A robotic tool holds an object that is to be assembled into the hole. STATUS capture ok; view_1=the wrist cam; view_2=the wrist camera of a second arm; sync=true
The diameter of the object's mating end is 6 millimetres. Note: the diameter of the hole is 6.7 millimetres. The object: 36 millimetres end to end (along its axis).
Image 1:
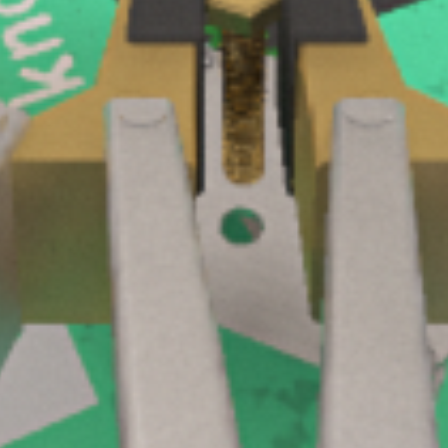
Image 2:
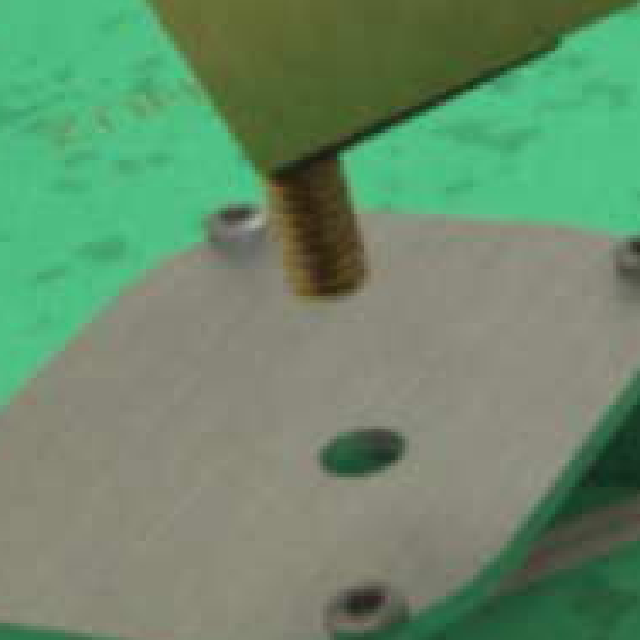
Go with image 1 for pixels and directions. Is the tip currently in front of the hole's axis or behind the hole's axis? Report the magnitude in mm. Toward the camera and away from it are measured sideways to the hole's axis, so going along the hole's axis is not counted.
In front, 0.5 mm
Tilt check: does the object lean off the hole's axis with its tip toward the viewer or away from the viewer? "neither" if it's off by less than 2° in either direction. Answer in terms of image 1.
neither
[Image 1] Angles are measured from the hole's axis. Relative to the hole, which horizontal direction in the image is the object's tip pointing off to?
Right
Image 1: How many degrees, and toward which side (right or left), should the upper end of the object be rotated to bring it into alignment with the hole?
2° to the right
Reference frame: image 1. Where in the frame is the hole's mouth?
(241, 226)
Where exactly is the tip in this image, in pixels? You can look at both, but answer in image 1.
(243, 170)
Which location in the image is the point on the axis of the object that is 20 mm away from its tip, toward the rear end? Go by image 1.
(243, 73)
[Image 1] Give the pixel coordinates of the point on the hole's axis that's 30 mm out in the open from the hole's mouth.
(246, 93)
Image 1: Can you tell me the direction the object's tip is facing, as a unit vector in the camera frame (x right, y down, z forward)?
[0.03, 0.76, 0.65]
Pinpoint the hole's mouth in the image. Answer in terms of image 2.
(362, 452)
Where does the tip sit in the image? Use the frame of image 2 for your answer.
(330, 283)
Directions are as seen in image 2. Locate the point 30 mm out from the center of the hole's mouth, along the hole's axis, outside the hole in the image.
(275, 80)
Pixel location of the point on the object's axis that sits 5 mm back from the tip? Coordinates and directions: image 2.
(314, 221)
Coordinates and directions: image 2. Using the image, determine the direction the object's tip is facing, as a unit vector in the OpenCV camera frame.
[0.16, 0.78, 0.60]
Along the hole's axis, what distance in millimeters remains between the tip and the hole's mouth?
14.2 mm
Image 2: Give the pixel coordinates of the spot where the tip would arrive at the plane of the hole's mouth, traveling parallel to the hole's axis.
(370, 451)
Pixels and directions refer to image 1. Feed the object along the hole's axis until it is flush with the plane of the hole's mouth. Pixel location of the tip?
(241, 229)
